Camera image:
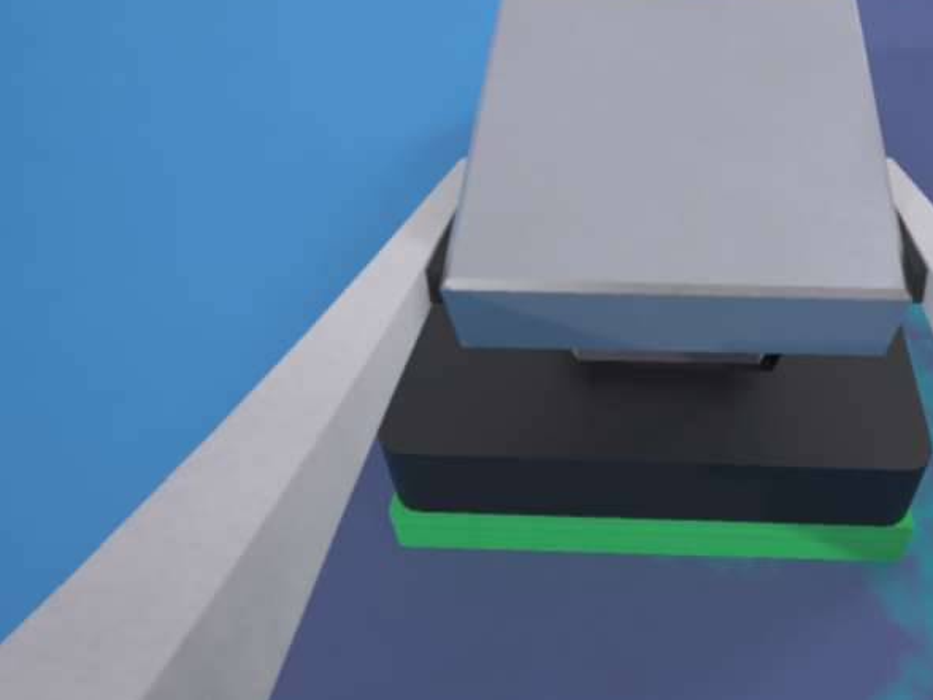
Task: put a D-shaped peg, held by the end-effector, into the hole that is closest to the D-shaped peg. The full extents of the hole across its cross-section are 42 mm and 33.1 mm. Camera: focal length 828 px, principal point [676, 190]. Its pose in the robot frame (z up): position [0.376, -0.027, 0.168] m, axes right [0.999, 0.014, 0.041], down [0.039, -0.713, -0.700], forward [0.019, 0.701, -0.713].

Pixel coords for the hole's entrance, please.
[682, 320]
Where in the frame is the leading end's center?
[669, 306]
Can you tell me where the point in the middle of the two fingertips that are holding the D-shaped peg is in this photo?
[676, 168]
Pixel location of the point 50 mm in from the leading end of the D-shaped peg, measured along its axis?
[677, 139]
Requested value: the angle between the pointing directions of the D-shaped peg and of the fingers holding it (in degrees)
63°
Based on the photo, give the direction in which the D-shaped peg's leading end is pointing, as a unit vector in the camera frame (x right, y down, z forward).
[-0.03, 0.60, 0.80]
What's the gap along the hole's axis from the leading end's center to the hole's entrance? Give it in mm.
7 mm
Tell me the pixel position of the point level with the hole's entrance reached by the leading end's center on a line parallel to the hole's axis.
[667, 330]
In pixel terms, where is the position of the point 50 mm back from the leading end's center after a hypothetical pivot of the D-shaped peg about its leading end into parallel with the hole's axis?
[680, 90]
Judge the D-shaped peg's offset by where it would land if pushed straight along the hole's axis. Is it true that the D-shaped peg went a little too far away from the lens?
No
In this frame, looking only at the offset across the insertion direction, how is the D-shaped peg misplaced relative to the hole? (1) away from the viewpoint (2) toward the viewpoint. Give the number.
2
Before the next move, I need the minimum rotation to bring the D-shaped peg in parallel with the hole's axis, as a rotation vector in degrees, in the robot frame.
[-13, 0, 0]
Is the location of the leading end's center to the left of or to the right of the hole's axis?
Left
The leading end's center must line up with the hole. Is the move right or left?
Right
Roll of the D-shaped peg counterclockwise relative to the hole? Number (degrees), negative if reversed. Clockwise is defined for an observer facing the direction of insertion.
1
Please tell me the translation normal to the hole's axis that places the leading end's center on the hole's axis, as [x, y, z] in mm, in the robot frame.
[3.0, 2.6, -0.3]
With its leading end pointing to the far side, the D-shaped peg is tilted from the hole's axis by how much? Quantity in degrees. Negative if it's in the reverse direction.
13
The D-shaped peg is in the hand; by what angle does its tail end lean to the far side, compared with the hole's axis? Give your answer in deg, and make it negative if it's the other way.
-13
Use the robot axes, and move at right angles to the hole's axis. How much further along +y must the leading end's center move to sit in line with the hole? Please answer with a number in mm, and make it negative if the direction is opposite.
3
